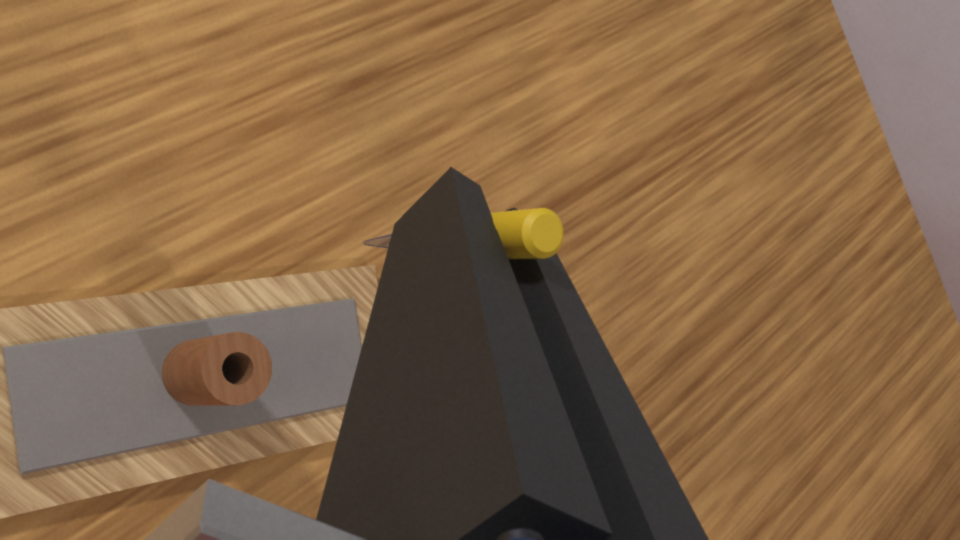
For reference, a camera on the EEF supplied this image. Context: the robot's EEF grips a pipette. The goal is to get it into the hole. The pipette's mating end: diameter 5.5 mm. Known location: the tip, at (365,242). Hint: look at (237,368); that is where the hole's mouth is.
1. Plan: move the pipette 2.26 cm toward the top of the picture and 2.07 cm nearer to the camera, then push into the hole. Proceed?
Not yet. That move goes the wrong way. Swing the pipette's rear end 6° toward the top of the picture and 6° further from the camera, pivoting on its tip. Shift the pipette 2.26 cm toward the bottom of the picture and 2.07 cm nearer to the camera. Then guide it straight in.
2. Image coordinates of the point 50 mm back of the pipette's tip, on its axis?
(477,236)
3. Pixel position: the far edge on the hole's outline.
(253,364)
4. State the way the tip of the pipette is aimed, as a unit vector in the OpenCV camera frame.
[-0.50, 0.00, 0.86]
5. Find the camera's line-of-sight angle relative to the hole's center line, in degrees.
21°
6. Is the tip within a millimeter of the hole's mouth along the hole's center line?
No
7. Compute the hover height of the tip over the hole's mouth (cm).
3.66 cm
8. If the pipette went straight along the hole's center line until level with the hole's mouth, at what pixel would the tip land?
(296,263)
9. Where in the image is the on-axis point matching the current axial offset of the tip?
(301,362)
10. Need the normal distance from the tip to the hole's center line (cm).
3.07 cm
